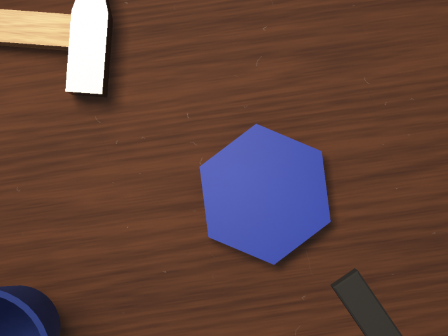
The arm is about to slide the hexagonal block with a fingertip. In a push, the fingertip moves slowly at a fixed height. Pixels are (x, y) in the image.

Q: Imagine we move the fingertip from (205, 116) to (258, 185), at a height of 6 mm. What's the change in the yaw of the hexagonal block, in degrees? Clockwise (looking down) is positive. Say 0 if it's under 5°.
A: 0

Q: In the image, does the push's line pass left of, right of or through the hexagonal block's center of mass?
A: Through it

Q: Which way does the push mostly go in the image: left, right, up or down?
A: down
